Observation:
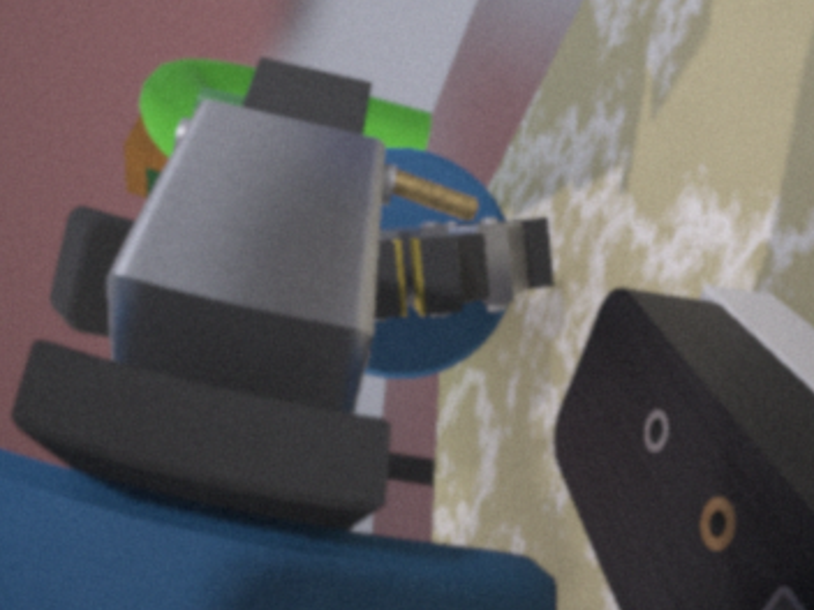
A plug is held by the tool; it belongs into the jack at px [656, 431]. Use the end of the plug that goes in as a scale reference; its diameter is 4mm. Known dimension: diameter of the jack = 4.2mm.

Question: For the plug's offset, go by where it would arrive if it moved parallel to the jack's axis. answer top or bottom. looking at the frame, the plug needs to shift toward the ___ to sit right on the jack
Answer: bottom

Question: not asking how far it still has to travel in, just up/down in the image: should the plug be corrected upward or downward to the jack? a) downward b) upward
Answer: a

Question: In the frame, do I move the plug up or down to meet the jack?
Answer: down

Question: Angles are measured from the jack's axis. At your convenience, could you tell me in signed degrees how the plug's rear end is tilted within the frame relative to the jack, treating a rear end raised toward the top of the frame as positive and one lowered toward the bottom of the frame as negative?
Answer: +6°

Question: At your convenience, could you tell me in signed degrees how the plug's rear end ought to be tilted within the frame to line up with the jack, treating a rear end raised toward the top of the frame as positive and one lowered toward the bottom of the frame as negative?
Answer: -6°

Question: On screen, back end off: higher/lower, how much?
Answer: Higher, 6°

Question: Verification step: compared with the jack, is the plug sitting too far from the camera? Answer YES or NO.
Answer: YES
